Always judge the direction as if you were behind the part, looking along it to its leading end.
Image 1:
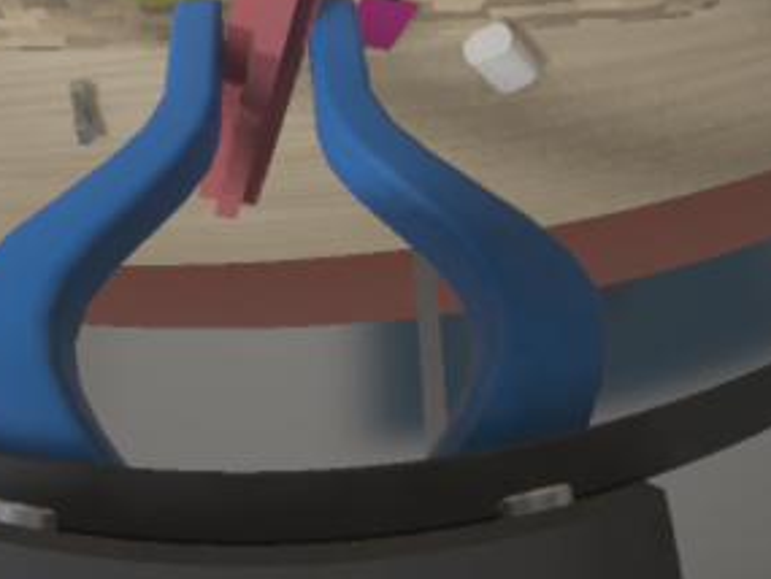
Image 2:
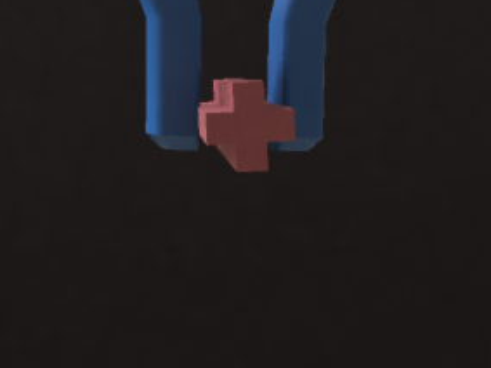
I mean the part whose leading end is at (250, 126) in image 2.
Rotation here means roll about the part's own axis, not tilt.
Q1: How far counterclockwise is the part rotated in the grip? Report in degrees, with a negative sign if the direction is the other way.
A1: -4.1
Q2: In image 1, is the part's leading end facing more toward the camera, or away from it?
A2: away
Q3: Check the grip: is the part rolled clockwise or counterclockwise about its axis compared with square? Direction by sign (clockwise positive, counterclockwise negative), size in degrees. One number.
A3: 4.1
